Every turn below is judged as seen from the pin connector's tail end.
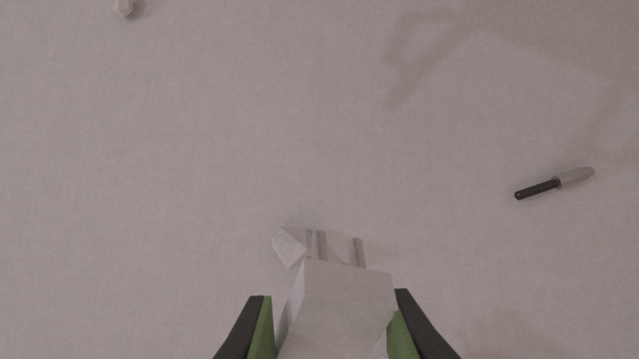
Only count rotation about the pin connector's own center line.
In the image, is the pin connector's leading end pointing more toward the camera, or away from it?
Away

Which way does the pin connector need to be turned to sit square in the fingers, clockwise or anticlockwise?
Anticlockwise
